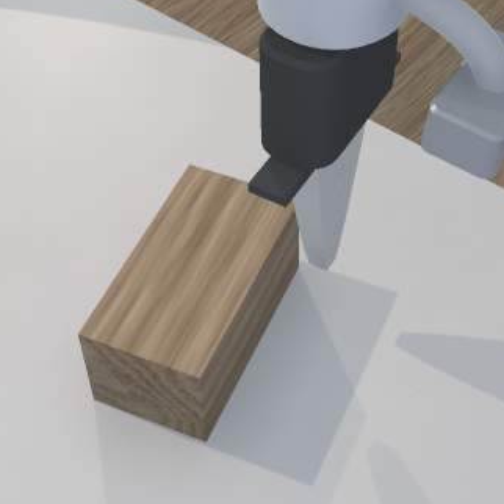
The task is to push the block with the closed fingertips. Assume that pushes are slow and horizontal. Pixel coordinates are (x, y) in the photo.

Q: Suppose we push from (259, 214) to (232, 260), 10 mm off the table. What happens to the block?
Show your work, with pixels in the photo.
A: In the photo, it goes mostly down.
The center of mass is at (197, 298). Projected to the push's height, it's at (199, 319).
The push's line passes through the center of mass.
Pushing down, through the center of mass, slides it with almost no turn.
Answer: It slides along with almost no turn.
